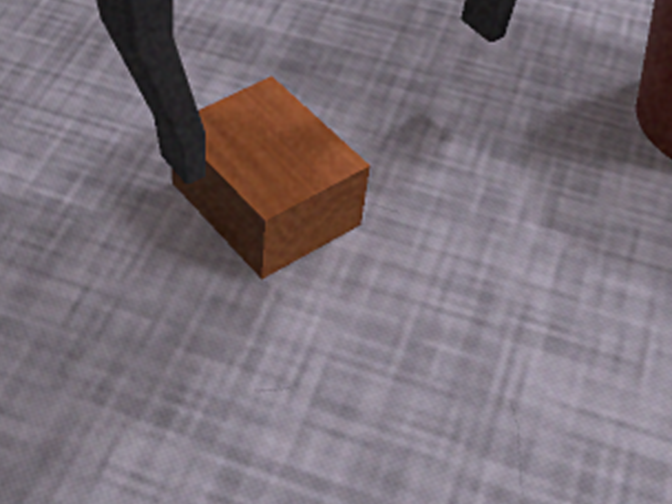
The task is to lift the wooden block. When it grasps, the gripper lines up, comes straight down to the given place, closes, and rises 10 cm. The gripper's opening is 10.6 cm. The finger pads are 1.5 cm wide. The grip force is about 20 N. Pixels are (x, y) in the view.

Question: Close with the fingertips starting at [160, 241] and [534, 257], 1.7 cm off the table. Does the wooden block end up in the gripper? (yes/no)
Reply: no
